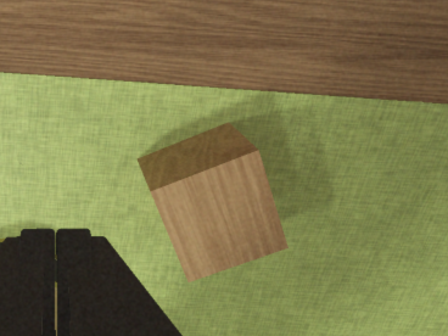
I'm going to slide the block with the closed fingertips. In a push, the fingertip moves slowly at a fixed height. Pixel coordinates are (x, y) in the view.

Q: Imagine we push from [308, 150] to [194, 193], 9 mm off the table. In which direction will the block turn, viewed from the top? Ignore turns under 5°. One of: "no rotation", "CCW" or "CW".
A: no rotation
